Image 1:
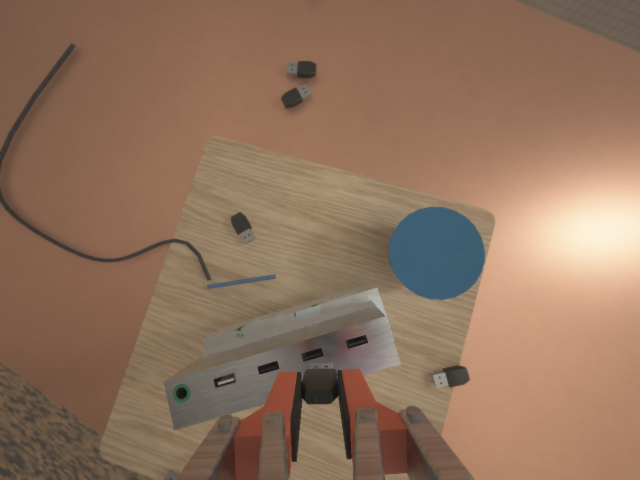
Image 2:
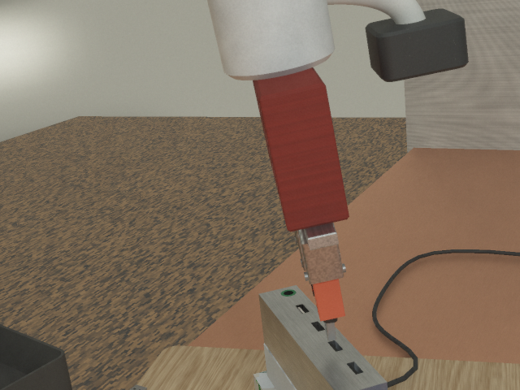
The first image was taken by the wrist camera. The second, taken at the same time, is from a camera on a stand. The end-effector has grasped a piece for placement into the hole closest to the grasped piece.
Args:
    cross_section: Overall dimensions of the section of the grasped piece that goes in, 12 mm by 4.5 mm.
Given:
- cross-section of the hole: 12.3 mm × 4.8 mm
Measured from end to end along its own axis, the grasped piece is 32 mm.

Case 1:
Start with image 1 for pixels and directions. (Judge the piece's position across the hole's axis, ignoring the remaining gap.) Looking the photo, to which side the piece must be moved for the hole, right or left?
Left

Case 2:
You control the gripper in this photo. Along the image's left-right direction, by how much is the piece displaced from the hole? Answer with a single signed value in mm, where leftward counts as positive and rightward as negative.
-6.3 mm

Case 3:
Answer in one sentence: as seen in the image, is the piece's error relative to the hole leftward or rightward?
Its error is rightward.

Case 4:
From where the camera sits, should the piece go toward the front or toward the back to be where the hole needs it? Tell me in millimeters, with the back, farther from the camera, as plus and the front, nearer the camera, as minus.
-1.5 mm

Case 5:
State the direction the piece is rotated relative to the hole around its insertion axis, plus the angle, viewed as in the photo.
clockwise, 15°

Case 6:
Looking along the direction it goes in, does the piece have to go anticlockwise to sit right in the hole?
Yes

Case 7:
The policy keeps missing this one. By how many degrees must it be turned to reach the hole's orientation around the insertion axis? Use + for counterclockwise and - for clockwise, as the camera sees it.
15°
